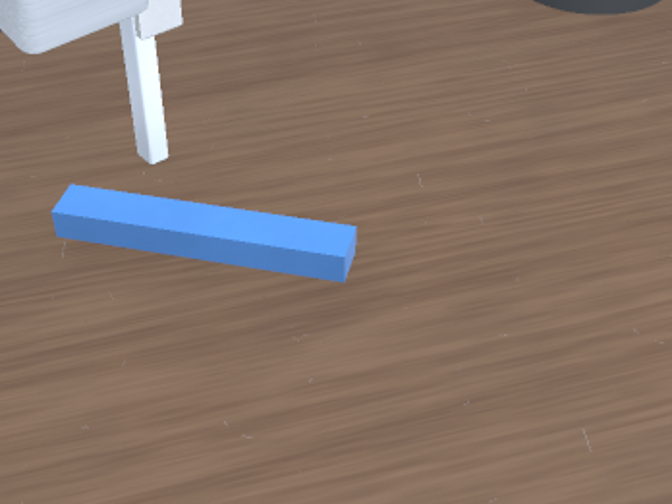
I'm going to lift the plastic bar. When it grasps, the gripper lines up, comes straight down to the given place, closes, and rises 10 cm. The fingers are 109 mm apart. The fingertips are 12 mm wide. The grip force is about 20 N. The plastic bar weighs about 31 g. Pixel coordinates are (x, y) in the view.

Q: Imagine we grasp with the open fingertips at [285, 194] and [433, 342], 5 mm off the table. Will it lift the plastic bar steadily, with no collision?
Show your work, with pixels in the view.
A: Way in: clear.
The fingers overlap it by 8 mm from their tips.
They meet a corner or a slope.
That's too steep for friction to hold.
Answer: No
